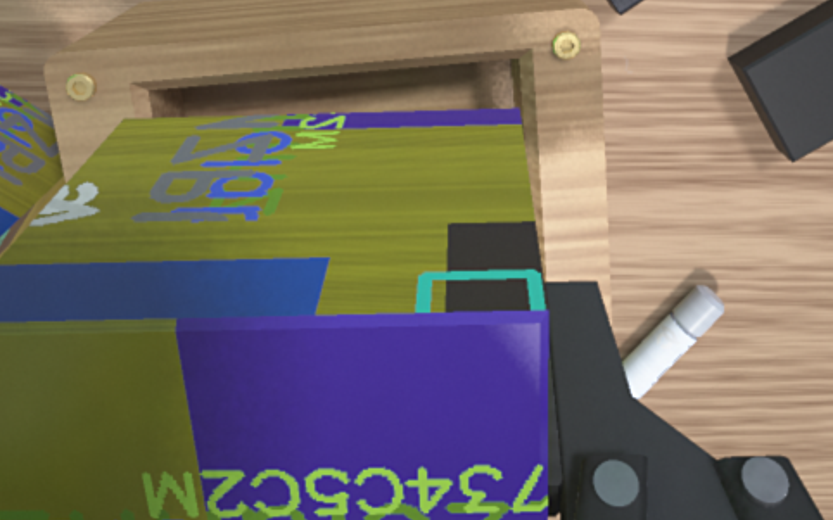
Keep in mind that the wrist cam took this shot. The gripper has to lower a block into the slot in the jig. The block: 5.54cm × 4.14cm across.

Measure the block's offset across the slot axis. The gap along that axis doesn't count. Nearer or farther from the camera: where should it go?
farther

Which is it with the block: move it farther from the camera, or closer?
Move it farther from the camera, 0.6 mm.

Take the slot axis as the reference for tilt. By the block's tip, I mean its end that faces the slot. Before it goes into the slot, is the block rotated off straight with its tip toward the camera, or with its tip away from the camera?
It's rotated with its tip toward the camera.

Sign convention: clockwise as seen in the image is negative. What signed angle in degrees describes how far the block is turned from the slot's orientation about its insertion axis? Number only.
-3

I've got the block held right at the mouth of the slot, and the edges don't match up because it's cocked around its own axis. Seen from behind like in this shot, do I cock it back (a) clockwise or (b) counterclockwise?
b

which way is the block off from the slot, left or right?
left
